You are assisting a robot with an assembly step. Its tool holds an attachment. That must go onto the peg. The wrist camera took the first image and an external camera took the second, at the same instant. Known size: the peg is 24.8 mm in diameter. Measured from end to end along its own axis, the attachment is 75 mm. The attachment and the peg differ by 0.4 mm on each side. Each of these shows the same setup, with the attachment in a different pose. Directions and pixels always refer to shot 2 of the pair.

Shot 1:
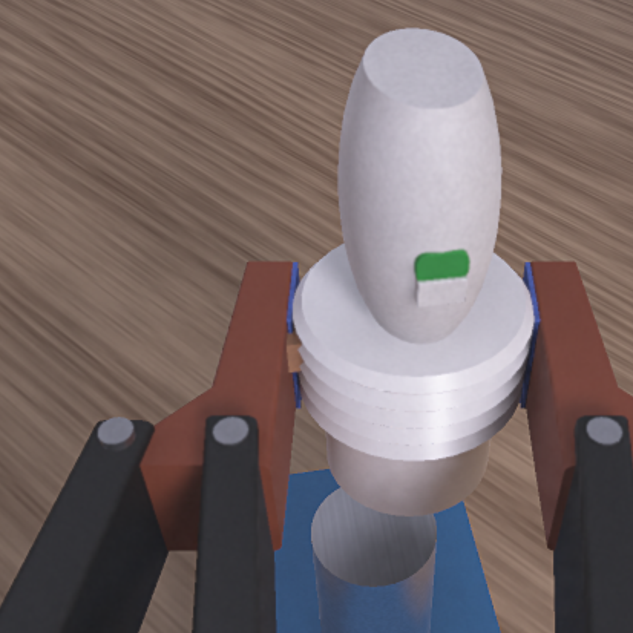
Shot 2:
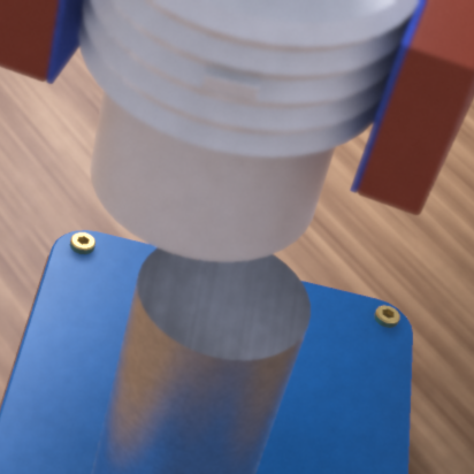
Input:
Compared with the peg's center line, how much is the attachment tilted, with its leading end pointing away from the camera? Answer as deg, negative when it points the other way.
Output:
1
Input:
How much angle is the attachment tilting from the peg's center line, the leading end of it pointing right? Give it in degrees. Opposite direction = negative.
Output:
1
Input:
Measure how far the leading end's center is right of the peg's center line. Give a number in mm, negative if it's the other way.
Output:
-6.7
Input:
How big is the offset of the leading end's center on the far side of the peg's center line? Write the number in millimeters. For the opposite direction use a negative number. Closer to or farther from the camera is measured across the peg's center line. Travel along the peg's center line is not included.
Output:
-2.9
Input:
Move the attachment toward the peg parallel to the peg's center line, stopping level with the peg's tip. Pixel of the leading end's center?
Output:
(174, 295)

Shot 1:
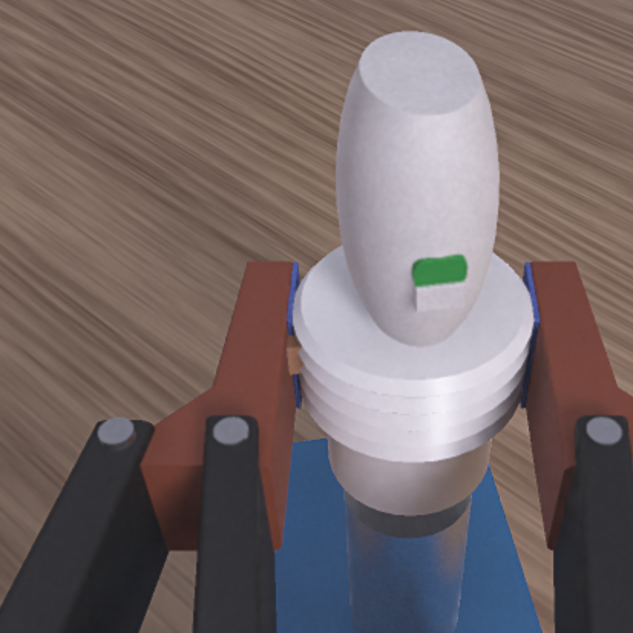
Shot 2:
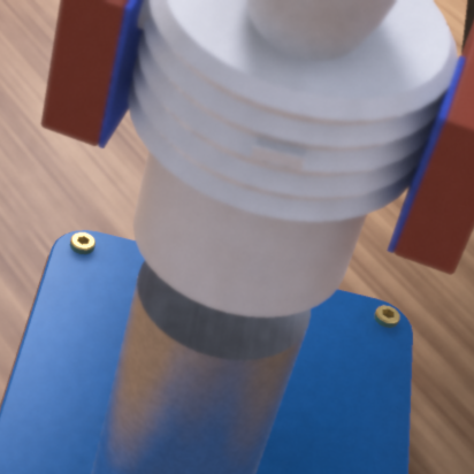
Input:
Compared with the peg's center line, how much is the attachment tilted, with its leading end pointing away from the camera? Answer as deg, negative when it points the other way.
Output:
0
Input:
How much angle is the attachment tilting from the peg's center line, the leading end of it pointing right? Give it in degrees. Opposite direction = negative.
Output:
0
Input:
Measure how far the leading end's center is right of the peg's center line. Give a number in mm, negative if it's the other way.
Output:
0.0
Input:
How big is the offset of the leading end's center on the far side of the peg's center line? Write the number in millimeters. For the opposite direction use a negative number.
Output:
0.0
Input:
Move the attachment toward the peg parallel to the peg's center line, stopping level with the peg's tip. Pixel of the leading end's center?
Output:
(224, 294)

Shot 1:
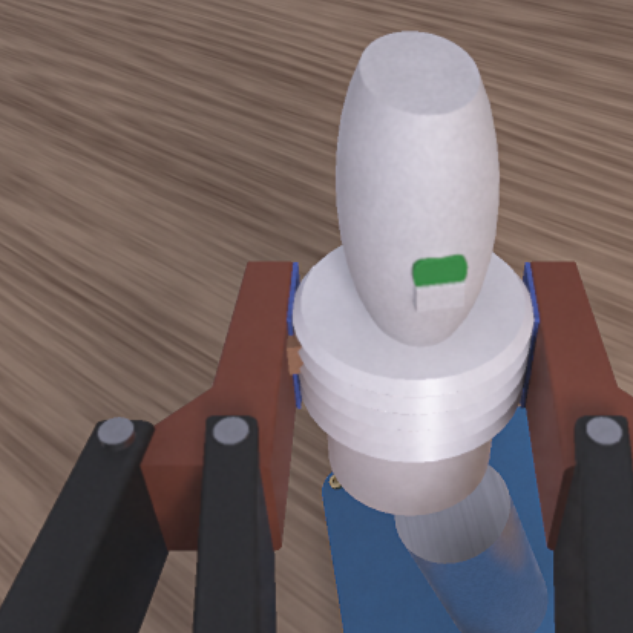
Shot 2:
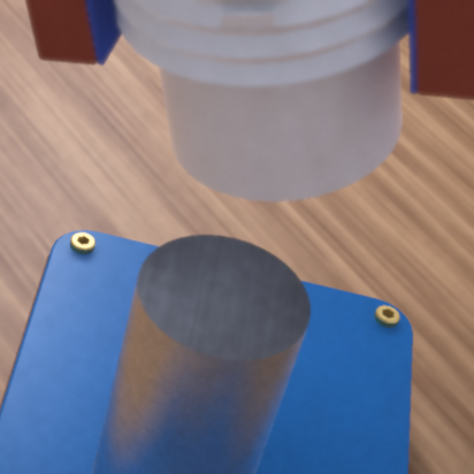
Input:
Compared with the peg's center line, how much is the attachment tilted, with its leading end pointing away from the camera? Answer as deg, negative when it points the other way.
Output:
4
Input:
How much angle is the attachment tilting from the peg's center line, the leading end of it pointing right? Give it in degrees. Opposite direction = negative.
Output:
17
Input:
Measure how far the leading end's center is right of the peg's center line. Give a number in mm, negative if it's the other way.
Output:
1.4
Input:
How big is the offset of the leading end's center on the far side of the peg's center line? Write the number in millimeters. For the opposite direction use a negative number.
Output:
2.5
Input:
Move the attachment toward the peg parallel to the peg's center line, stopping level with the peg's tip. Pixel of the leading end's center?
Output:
(237, 286)

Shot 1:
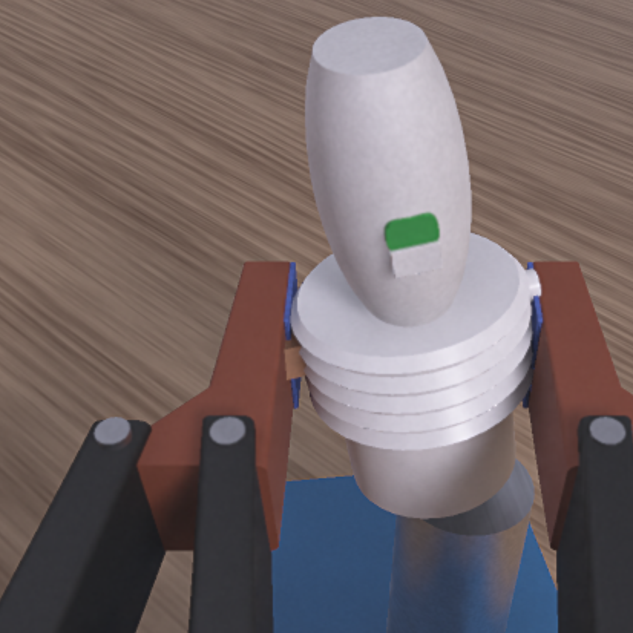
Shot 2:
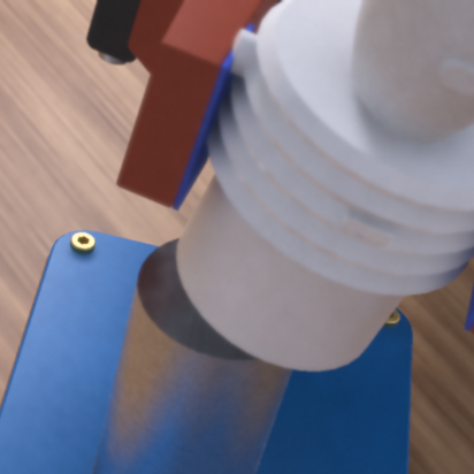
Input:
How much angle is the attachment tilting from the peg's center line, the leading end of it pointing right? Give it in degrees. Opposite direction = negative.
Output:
-11
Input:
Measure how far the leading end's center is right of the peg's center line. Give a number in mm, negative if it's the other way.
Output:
6.4
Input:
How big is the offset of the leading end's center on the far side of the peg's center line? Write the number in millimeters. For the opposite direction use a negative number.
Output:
-1.5
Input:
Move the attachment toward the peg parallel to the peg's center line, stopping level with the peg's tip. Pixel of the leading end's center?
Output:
(266, 315)

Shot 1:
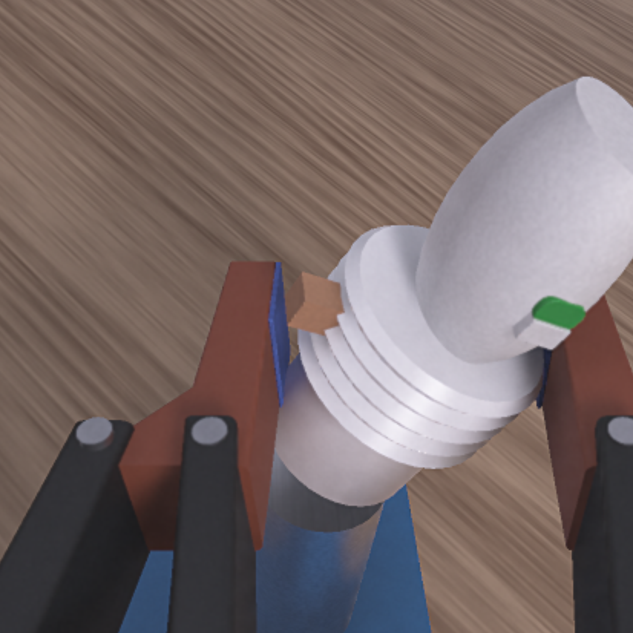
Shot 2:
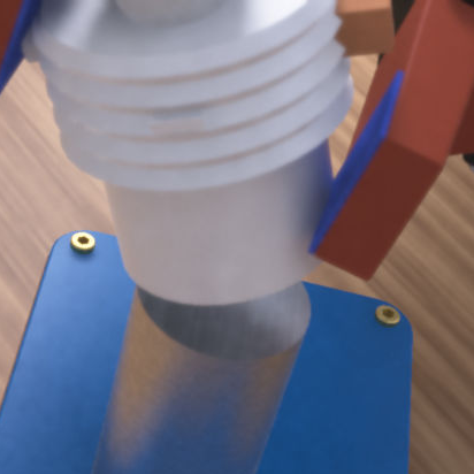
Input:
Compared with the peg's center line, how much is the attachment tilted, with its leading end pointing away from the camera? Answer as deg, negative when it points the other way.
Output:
-3
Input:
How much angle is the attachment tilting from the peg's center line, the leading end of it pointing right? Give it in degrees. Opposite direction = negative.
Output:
22
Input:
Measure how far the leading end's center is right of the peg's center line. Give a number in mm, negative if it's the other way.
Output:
-1.4
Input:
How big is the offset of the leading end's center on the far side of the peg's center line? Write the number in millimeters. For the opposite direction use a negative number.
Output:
-1.2
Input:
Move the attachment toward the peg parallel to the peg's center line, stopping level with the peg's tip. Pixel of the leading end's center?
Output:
(213, 297)
